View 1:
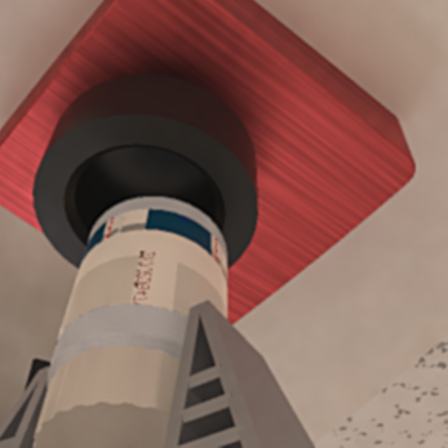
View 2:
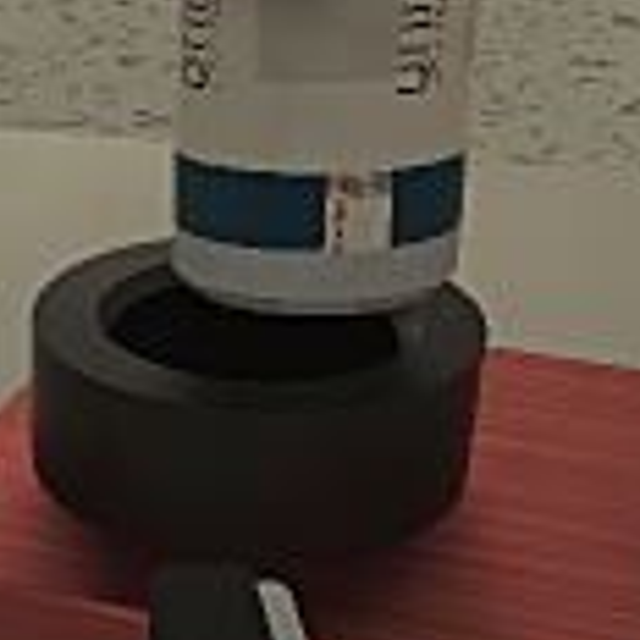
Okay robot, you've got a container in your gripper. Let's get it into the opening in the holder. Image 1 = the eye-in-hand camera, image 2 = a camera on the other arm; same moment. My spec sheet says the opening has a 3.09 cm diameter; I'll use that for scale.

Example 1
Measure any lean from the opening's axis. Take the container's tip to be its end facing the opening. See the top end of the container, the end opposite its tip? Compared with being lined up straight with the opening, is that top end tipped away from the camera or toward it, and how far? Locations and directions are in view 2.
Away from the camera, 6.6 degrees.
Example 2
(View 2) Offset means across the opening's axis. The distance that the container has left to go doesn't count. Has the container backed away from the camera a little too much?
No
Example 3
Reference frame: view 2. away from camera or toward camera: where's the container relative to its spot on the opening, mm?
toward camera, 4.0 mm
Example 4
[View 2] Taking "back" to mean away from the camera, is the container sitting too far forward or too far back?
too far forward
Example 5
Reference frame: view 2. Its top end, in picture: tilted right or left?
left
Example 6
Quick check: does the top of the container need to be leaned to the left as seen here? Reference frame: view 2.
No.
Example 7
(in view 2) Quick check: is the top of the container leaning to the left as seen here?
Yes.
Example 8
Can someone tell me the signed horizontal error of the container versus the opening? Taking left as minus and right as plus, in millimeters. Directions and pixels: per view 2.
+5.6 mm
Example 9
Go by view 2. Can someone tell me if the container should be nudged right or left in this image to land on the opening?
It should be nudged left.
